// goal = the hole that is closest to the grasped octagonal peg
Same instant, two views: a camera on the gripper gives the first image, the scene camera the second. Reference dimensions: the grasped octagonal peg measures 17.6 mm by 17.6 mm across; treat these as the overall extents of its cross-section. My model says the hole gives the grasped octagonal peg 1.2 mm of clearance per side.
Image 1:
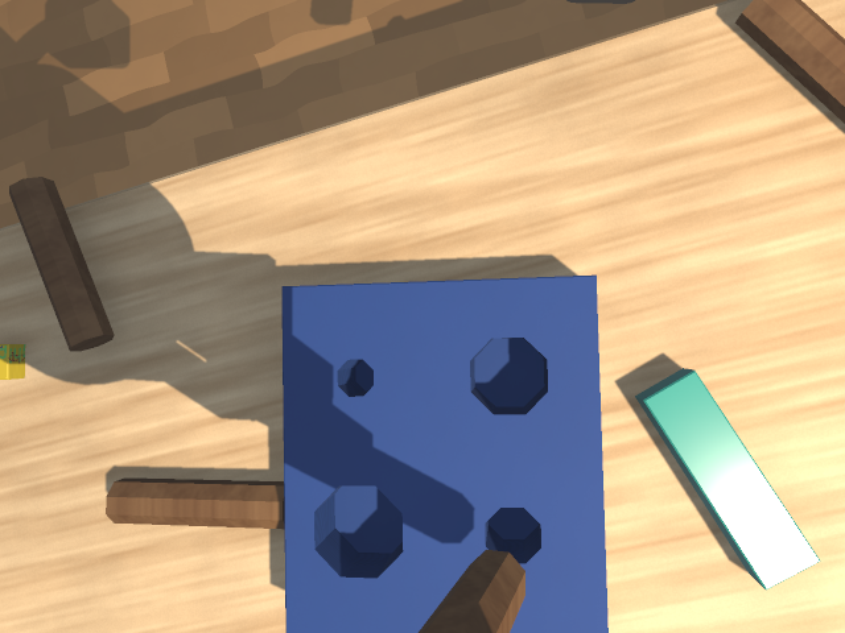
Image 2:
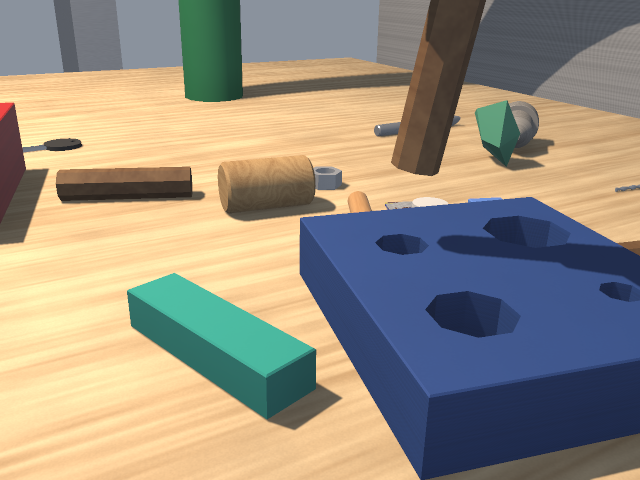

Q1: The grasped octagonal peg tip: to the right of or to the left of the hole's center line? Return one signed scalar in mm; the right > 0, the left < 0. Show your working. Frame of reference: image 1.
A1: Tip at [497, 579], hole at [513, 535]
Gap along the axis ≈ 30.2 mm
Pushed straight in, it lands at [499, 547]
Its miss has a component of 13.3 px to the left
Scale that way ≈ 2.79 px/mm
Offset = 13.3 / 2.79 = 4.8 mm
Answer: -4.8

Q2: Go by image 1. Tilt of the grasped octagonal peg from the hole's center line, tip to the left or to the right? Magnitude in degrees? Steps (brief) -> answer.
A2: Tip at [497, 579]
30 mm back along its center line: [475, 617]
If it were straight, that would be at [494, 623]
The difference has a component of 19.9 px to the left
At about 3.79 px/mm, that's 19.9 / 3.79 = 5.3 mm
Its tail end leans asin(5.3 / 30) = 10° that way, so its tip points to the right
Answer: 10° right

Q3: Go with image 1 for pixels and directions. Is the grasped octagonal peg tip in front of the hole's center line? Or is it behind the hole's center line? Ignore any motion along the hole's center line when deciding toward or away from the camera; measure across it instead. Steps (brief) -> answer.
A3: Image 1: tip at [497, 579], hole at [513, 535]
Image 2: tip at [414, 168], hole at [401, 243]
Let g be the gap along the axis, d the offset away from image 1's camera, and s the offset to the right in image 1
s ≈ -4.8 mm
In image 1 it looks 13.2 mm out along the axis: 0.3 g + 0.95 d + 0.03 s = 13.2
In image 2 it looks 30.1 mm out along the axis: 0.92 g + 0.36 d - 0.14 s = 30.1
Solving: g = 30.2 mm, d = 4.5 mm
Answer: Behind
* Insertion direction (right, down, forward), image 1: [0.15, 0.04, 0.99]
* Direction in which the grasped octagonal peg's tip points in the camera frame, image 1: [0.32, 0.07, 0.95]
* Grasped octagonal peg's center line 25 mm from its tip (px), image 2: [430, 105]
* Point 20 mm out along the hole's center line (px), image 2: [405, 197]
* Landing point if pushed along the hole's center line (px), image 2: [409, 238]

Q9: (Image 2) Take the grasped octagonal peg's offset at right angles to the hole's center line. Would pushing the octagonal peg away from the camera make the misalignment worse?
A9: Yes

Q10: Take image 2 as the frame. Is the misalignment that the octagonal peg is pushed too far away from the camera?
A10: Yes

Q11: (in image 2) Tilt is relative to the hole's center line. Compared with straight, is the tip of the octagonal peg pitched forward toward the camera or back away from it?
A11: The tip is pitched forward toward the camera.

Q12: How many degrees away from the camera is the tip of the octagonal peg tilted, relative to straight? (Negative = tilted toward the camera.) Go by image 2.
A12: -2°
